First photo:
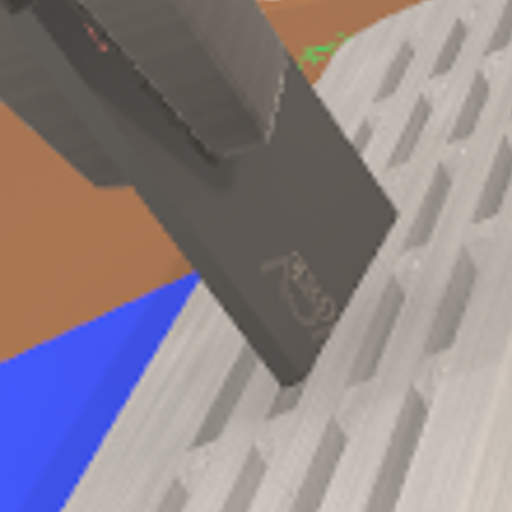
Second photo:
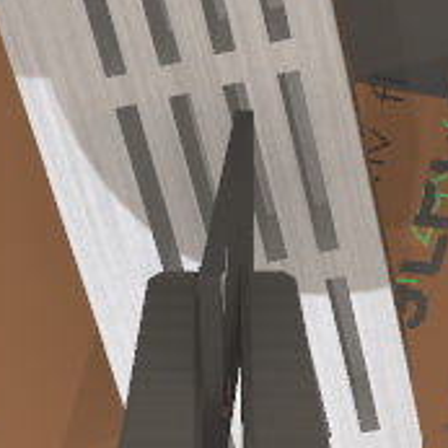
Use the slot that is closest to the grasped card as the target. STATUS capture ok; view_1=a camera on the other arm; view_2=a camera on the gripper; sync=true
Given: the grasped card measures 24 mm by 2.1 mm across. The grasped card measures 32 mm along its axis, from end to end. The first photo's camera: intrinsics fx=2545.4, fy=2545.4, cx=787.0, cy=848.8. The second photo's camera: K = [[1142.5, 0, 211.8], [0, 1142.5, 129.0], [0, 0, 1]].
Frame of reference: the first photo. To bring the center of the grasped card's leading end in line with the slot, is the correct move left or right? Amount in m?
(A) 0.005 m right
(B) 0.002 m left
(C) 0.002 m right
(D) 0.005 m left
C

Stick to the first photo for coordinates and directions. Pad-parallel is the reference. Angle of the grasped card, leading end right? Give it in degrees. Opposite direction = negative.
+7

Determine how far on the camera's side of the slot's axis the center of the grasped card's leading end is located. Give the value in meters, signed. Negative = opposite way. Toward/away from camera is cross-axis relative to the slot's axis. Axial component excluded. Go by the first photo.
+0.001

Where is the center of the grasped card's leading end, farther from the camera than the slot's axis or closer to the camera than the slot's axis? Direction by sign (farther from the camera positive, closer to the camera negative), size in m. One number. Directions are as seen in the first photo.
-0.001

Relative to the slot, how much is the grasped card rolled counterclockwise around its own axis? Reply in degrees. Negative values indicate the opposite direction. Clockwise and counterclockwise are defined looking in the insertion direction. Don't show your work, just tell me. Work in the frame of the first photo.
-13

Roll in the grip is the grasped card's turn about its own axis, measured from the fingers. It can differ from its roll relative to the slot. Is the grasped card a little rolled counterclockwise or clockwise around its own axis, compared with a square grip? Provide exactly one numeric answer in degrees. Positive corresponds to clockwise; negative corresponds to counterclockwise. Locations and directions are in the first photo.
0

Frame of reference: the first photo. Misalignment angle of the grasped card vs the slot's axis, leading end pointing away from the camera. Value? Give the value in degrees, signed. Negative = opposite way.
+3

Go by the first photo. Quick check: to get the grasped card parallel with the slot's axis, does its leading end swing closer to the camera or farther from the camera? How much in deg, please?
Closer, 3°

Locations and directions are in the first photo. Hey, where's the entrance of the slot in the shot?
(382,322)

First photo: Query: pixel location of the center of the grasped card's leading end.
(344,299)

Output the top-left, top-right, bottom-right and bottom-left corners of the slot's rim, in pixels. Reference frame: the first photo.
(392,271), (420,260), (372,378), (341,390)

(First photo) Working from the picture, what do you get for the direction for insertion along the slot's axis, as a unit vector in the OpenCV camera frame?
[0.38, 0.78, 0.50]

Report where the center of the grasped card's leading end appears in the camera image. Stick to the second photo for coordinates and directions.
(245,196)

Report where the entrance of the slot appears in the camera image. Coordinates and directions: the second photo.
(256,175)

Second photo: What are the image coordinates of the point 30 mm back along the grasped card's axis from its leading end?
(214,365)

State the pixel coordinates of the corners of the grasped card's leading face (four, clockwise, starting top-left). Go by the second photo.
(235,108), (253,109), (253,277), (237,276)

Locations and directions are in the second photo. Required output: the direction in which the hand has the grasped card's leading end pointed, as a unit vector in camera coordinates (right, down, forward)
[0.12, -0.50, 0.86]

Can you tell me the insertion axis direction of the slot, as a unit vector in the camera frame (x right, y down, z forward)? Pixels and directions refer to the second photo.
[0.04, -0.40, 0.91]

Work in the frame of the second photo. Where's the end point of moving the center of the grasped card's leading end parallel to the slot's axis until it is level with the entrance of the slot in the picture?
(245,185)

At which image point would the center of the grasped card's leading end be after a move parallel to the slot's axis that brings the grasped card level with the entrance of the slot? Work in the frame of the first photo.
(363,334)

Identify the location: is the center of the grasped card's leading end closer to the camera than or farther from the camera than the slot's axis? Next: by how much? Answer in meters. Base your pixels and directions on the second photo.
Farther, 0.001 m

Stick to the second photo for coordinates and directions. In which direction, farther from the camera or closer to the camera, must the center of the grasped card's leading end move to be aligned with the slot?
Closer
